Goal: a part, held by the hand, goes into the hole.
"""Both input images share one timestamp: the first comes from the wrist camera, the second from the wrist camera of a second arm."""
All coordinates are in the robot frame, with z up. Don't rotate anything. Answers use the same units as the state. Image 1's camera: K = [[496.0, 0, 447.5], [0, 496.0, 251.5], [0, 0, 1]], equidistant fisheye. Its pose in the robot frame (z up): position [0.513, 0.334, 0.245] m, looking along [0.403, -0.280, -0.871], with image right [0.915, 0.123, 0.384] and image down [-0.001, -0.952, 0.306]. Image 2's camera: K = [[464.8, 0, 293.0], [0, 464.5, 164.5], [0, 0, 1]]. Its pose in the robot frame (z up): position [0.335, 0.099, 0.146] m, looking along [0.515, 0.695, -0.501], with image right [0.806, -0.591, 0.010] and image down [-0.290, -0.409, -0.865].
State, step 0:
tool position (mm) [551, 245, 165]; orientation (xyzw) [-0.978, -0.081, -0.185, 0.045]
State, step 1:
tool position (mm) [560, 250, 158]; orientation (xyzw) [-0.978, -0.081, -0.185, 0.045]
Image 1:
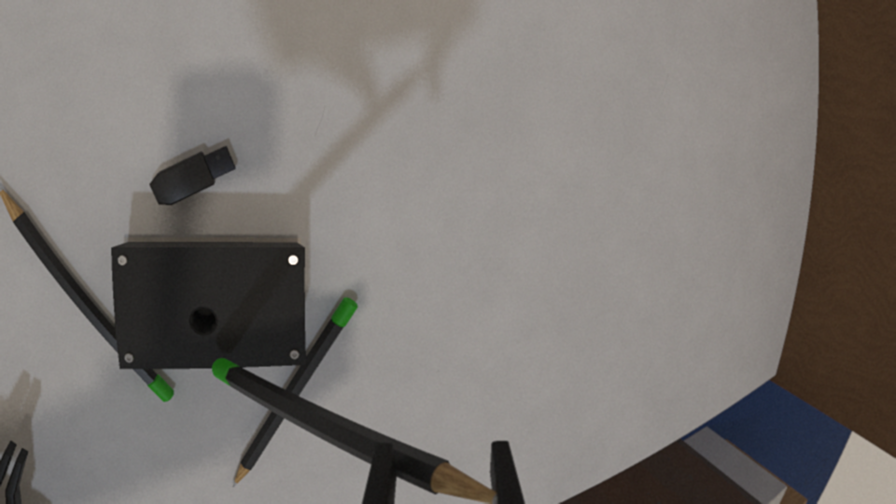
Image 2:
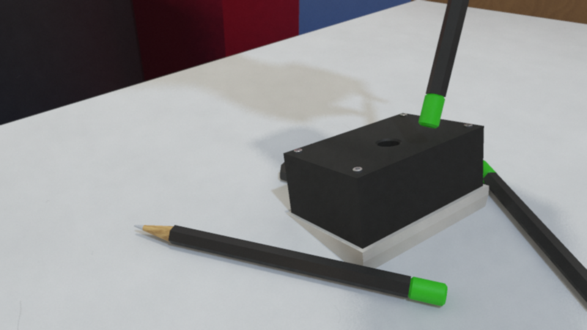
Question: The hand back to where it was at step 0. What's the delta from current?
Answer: [-9, -5, 7]
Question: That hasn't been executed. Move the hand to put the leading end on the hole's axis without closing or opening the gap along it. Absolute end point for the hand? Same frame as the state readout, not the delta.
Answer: [553, 268, 154]
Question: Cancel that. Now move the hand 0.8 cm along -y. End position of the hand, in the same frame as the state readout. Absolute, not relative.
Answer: [560, 242, 158]
